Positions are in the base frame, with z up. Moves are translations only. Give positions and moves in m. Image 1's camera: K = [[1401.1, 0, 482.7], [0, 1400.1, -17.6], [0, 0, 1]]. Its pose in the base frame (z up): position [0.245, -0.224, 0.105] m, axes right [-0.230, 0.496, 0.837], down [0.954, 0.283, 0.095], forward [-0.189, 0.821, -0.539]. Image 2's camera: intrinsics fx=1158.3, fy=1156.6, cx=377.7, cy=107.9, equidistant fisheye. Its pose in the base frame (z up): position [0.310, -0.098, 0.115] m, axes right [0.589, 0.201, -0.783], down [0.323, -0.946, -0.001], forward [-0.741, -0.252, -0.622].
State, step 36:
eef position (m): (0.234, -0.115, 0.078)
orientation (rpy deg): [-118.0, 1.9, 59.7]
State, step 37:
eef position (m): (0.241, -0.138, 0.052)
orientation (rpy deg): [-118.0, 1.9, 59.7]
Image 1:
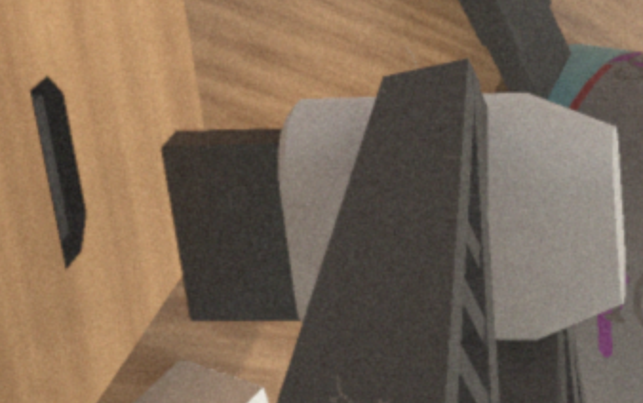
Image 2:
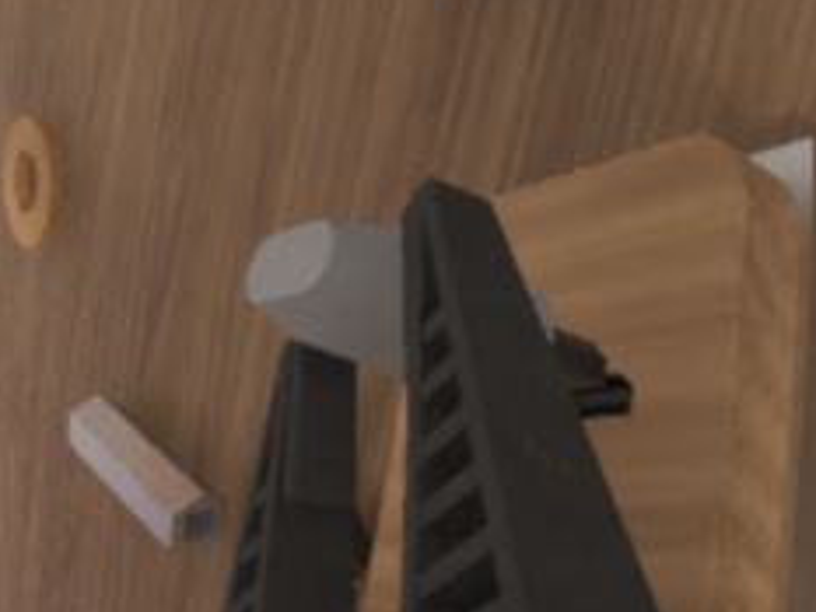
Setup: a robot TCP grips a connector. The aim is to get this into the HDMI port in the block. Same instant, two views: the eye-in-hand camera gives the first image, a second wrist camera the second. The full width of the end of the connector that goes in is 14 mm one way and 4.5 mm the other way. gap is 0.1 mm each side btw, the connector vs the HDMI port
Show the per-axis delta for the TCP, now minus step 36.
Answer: (0.007, -0.023, -0.026)

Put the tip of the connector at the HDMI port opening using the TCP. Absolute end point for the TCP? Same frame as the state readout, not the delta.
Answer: (0.239, -0.144, 0.044)
